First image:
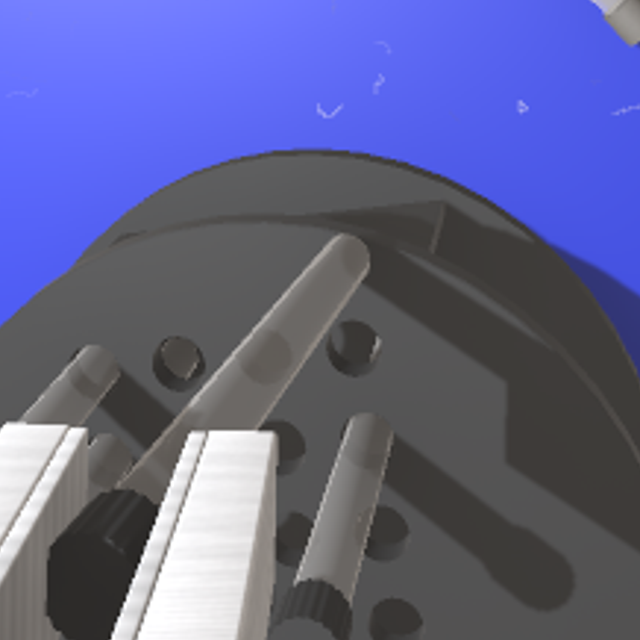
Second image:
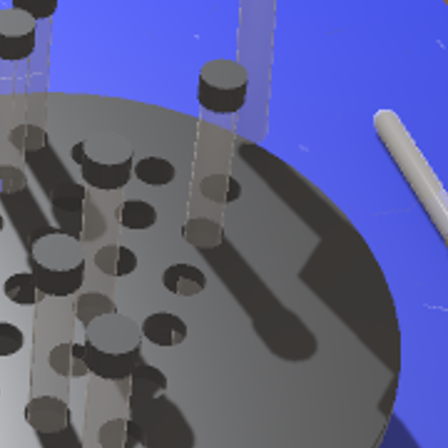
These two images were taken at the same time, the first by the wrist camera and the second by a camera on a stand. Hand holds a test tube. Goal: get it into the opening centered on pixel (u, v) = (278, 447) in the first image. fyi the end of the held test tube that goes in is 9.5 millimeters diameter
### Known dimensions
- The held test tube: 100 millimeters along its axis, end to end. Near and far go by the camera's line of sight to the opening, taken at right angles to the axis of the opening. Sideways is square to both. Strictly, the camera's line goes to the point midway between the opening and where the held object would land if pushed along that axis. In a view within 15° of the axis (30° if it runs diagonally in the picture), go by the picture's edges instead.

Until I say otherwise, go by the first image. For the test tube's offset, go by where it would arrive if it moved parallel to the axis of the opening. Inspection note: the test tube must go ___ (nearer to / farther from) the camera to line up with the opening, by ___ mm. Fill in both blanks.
Farther from, 43.9 mm
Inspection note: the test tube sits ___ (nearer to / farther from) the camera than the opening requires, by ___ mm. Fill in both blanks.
Nearer to, 43.9 mm
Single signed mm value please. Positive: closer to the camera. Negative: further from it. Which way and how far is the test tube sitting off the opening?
43.9
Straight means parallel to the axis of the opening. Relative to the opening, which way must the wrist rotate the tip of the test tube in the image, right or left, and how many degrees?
Left, 6 degrees
